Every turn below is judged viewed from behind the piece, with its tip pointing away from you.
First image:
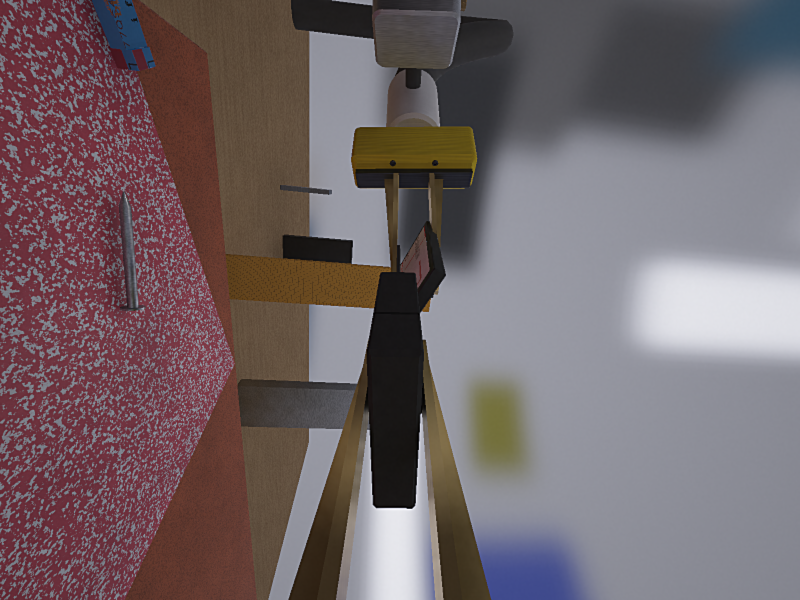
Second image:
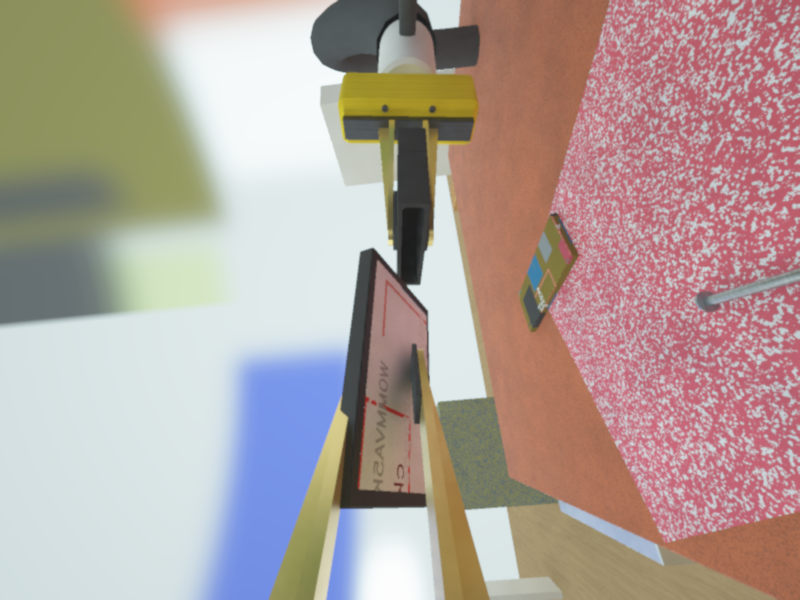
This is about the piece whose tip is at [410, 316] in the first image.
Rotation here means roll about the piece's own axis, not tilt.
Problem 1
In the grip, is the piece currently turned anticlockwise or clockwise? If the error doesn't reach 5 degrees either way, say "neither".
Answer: Anticlockwise
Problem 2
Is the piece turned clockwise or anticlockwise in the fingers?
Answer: Anticlockwise
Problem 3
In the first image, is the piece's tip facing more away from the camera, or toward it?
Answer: Toward
